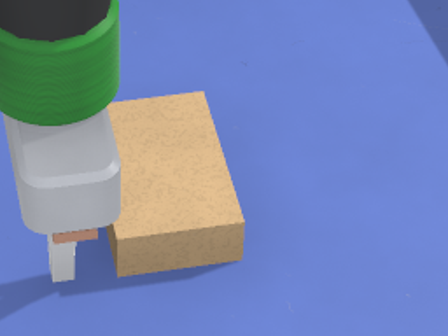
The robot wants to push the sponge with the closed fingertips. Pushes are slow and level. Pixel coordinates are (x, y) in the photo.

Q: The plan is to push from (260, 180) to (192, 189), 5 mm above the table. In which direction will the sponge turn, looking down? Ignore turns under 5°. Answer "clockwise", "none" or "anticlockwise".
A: none

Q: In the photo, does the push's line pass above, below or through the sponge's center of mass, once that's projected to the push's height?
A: Through it

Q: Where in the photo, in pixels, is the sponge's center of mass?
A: (161, 181)
